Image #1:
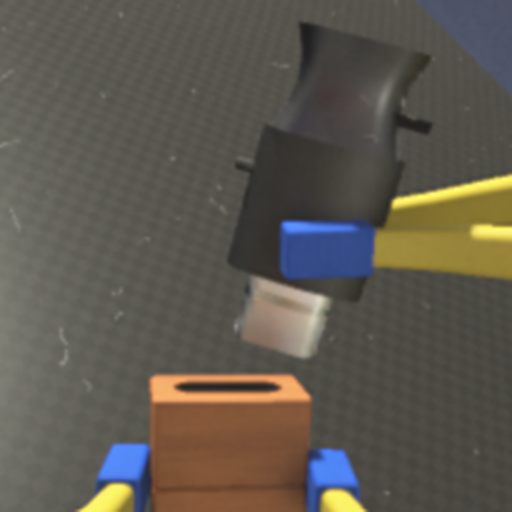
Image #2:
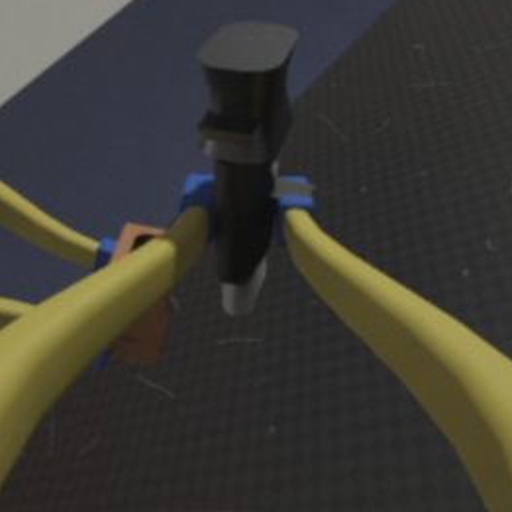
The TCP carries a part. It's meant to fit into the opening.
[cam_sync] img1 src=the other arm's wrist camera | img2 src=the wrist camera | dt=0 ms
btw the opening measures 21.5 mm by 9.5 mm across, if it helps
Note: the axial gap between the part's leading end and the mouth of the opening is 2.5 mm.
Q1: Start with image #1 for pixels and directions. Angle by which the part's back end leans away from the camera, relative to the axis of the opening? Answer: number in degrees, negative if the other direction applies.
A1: -8

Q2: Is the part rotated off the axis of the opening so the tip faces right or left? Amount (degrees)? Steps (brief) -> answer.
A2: Tip at (273, 344)
50 mm back along its center line: (338, 129)
If it were straight, that would be at (282, 121)
The difference has a component of 54.9 px right
At about 4.68 px/mm, that's 54.9 / 4.68 = 11.7 mm
Its back end leans asin(11.7 / 50) = 14° that way, so its tip points left
Answer: 14° left

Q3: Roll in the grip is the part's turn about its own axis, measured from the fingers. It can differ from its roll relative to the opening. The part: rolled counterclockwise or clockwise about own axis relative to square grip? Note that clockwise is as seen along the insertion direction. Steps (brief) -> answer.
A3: Across its tip, its midline runs from (235, 332) to (311, 355)
Square in the fingers, that would run from (235, 336) to (310, 352)
So it's rolled about 15° clockwise
Answer: clockwise

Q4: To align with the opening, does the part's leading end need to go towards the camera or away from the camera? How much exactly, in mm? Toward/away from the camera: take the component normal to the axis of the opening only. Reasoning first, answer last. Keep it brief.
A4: Image #1: tip at (273, 344), opening at (227, 386)
Image #2: tip at (244, 289), opening at (146, 251)
Let g be the gap along the axis, d the offset away from image #1's camera, and s the offset to the right in image #1
s ≈ 9.4 mm
In image #1 it looks 10.2 mm out along the axis: 0.96 g + 0.27 d - 0.01 s = 10.2
In image #2 it looks 26.6 mm across the axis (right is positive): 0.97 d - 0.23 s = 26.6
Solving: g = 2.4 mm, d = 29.7 mm
Answer: 29.7 mm towards

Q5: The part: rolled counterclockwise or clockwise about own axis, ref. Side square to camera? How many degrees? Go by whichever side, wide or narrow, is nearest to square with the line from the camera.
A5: 0°

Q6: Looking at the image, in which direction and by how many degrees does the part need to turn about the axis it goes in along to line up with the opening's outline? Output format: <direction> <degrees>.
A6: counterclockwise 15

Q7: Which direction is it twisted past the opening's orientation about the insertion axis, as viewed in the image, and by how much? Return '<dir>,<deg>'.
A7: clockwise,15
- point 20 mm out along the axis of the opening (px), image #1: (230, 285)
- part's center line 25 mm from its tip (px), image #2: (246, 210)
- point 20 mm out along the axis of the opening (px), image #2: (158, 186)
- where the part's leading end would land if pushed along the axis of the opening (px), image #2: (242, 298)
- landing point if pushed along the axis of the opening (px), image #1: (273, 354)
